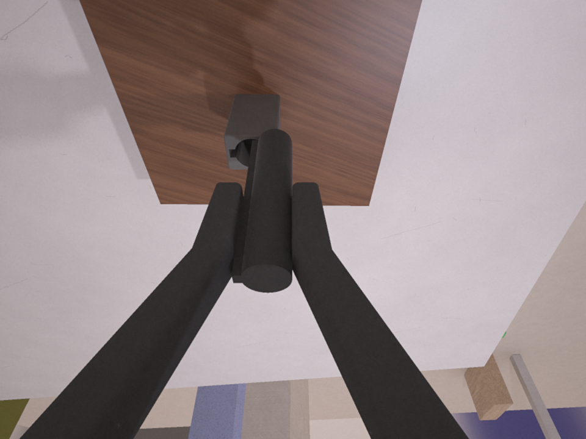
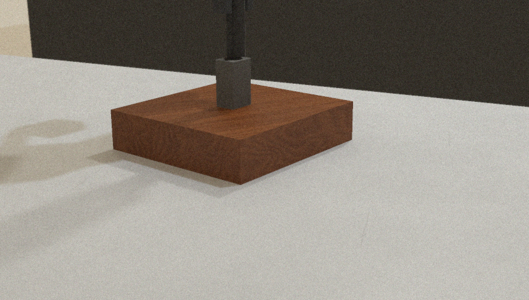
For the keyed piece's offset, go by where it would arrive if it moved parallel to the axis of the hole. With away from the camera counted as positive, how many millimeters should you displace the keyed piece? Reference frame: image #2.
-9.1 mm

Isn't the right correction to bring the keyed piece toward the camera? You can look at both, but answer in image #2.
Yes

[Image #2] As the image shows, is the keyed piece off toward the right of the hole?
Yes

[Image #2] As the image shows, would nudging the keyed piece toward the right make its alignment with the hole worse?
Yes
